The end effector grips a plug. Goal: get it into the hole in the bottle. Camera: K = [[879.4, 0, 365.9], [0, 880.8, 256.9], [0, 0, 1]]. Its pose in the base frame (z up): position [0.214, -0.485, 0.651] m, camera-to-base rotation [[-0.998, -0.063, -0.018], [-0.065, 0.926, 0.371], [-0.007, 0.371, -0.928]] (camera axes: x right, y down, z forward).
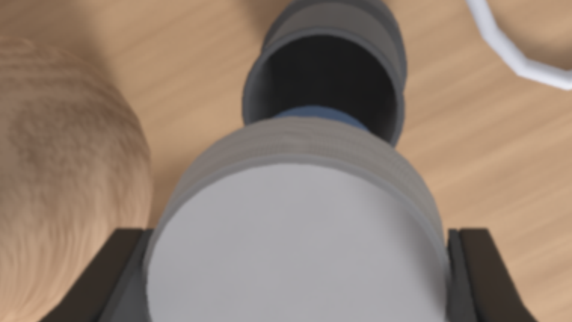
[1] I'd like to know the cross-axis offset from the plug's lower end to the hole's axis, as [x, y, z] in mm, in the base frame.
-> [0.0, -6.8, 0.0]
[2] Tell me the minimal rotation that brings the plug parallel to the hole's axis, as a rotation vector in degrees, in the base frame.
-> [6, 1, 0]
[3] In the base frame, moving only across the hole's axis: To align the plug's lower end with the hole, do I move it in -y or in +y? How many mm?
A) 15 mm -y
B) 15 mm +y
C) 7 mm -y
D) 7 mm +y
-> C
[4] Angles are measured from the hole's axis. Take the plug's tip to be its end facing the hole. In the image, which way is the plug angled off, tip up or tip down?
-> Tip up
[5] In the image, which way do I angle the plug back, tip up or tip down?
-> Tip down
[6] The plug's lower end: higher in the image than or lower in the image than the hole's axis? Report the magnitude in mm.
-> 7 mm lower
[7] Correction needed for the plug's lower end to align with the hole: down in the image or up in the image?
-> up
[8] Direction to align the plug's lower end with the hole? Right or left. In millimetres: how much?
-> 0 mm
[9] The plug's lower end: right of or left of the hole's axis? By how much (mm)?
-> 0 mm
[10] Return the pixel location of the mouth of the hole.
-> (323, 110)
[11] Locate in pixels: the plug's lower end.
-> (314, 175)
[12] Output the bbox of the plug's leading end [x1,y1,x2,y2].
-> [242, 107, 385, 239]
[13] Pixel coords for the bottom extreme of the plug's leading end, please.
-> (316, 239)
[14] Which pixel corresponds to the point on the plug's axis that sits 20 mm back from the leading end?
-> (308, 221)
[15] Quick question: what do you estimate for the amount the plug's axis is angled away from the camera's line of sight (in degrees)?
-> 23
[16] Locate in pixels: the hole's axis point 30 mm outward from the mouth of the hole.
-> (314, 147)
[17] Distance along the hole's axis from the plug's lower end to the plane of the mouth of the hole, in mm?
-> Can't tell exactly from nearly end-on: probably 18 to 38 mm. A look from the side would help.
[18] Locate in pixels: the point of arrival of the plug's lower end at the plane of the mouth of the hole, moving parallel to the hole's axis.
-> (321, 142)
